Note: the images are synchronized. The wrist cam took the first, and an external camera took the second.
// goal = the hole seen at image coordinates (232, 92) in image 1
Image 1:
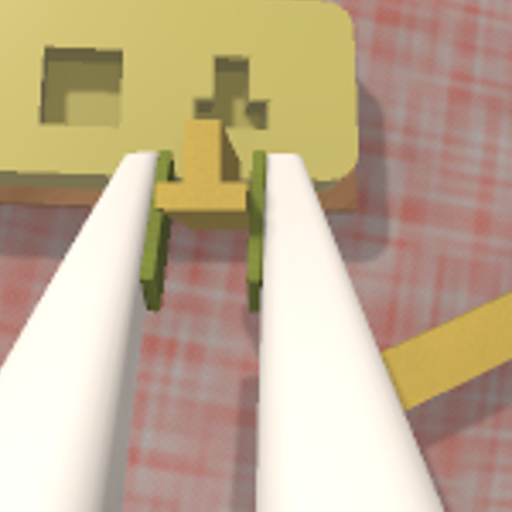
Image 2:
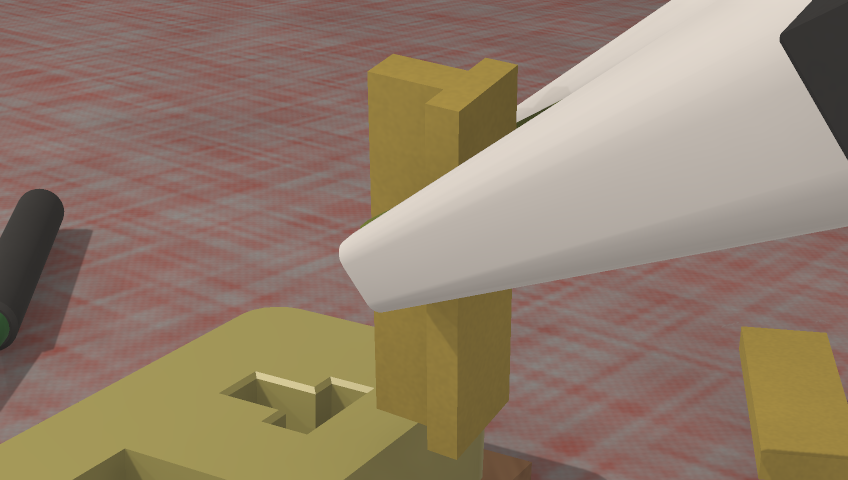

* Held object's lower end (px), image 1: [226, 196]
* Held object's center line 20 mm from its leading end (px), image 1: [217, 185]
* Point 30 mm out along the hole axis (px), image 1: [250, 48]
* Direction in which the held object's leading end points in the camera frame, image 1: [-0.02, 0.24, 0.97]
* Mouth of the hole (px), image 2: [288, 396]
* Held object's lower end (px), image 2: [435, 412]
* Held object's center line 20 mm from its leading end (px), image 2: [434, 284]
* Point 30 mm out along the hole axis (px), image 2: [288, 193]
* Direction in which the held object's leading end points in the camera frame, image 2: [0.01, 0.86, 0.51]
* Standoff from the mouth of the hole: 4 mm
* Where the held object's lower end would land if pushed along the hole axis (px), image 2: [434, 442]
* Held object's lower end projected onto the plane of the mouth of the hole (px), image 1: [224, 199]
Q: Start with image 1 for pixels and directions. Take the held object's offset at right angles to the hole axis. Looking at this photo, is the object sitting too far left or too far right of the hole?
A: It's sitting too far left.
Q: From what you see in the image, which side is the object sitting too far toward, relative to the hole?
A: The left
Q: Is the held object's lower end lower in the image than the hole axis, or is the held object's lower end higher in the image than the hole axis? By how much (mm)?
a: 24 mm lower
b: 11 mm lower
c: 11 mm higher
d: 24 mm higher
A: a
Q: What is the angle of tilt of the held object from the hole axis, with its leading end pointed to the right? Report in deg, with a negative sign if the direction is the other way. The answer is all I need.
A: +11
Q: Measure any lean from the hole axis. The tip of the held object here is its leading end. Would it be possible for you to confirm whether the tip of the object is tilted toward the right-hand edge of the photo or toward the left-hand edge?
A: It is tilted toward the right-hand edge.
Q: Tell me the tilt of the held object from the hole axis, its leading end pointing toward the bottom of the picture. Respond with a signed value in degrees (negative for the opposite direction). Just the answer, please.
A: -4
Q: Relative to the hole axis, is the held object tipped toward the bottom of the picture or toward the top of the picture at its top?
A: Down
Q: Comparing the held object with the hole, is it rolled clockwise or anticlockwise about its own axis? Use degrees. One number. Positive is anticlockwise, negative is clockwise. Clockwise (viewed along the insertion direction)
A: -1
